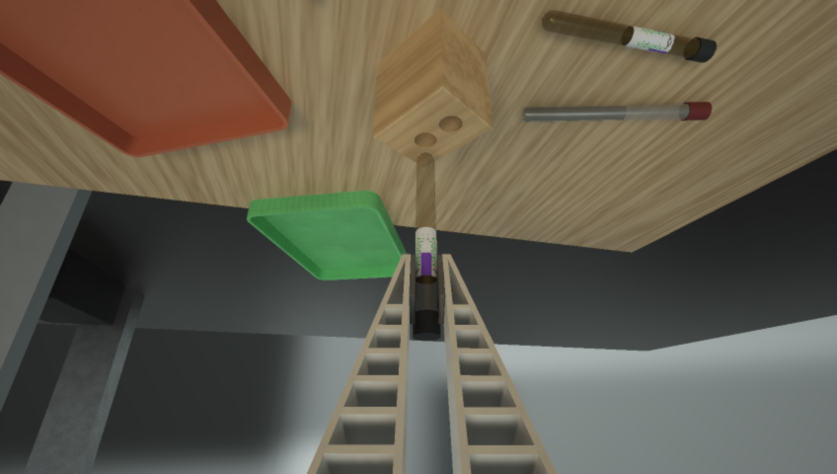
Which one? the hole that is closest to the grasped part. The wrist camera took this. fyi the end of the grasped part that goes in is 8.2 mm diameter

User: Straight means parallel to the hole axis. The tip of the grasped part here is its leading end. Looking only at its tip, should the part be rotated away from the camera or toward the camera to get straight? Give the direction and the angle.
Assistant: Toward the camera, 6°
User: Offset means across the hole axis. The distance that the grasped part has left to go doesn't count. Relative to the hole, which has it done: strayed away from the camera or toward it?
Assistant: away
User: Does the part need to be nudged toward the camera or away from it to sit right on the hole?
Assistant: Toward it
